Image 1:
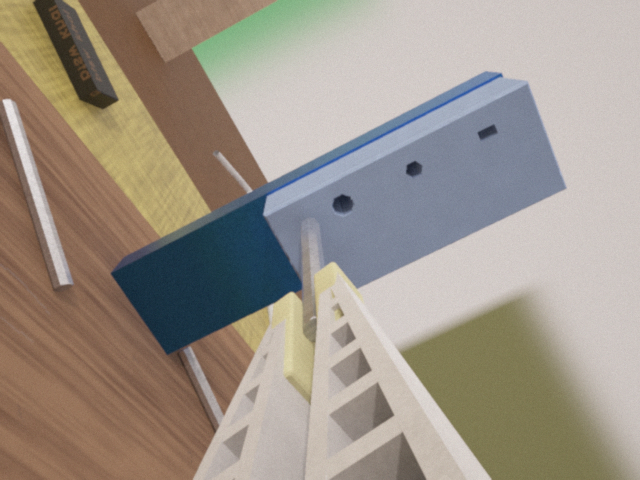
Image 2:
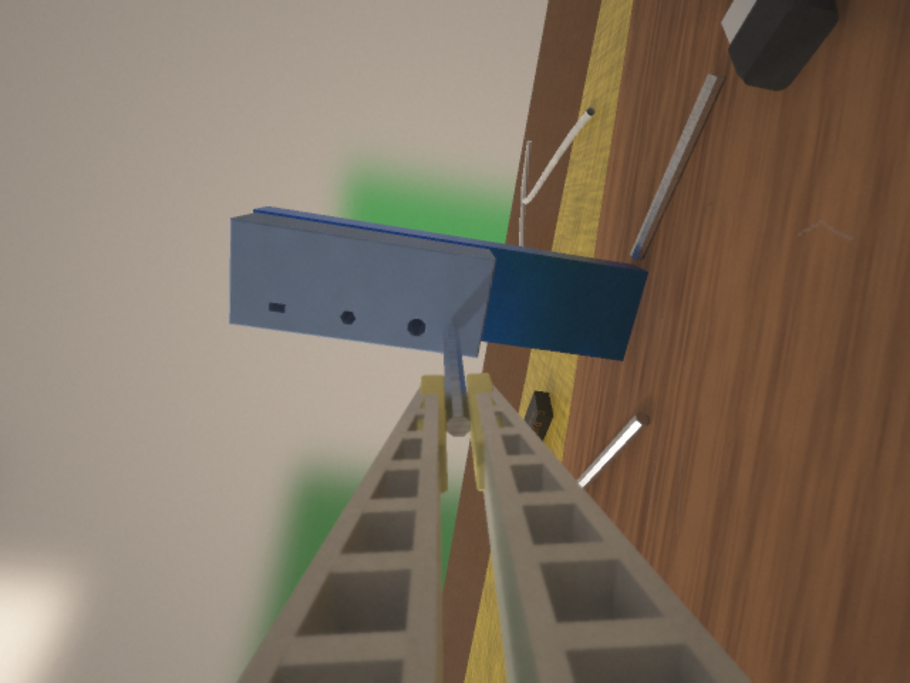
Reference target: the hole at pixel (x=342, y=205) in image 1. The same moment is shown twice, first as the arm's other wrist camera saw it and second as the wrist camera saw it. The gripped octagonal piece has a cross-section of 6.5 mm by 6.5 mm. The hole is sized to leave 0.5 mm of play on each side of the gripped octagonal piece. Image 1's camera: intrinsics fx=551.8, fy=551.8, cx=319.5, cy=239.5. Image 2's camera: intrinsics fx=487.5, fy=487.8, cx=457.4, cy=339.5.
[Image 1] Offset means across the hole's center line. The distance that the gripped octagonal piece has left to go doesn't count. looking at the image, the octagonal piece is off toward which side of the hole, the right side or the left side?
the left side

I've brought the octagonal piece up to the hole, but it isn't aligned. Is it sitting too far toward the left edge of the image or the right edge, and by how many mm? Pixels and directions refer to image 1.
The left edge, 13.3 mm

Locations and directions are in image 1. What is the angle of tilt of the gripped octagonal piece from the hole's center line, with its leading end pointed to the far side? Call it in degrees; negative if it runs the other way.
0

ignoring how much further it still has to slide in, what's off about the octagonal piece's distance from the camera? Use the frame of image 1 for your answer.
it's too far

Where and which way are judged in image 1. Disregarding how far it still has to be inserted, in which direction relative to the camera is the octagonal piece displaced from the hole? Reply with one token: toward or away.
away
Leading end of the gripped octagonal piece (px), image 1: (309, 226)
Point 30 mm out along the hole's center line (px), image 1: (350, 230)
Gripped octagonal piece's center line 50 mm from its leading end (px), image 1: (313, 279)
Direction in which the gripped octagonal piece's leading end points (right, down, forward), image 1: [-0.04, -0.32, 0.95]
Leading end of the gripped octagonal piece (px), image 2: (450, 332)
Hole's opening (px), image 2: (416, 327)
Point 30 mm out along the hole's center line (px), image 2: (413, 352)
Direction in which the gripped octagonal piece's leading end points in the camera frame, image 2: [-0.04, -0.32, 0.95]
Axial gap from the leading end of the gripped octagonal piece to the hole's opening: 2.3 mm
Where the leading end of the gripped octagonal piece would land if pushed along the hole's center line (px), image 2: (450, 330)
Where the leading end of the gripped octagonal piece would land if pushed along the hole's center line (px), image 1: (309, 224)

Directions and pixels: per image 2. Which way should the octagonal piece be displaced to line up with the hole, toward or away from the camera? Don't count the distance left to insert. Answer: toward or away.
toward

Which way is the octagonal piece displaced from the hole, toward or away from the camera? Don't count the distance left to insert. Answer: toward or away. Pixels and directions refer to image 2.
away
